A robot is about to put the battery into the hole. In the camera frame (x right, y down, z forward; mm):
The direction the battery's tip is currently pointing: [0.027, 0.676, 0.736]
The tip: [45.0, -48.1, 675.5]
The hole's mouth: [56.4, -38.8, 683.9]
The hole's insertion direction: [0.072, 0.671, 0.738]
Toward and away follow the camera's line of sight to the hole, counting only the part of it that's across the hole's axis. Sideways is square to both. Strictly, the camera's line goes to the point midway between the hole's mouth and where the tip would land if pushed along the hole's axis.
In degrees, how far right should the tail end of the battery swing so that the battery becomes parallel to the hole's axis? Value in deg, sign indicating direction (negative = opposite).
-3
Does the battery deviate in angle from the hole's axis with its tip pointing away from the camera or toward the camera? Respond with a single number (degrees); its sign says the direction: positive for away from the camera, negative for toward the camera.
0
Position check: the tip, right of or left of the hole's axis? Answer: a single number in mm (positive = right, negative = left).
-10.4
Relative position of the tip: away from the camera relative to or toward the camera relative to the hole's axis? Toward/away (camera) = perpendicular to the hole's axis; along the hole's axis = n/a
away
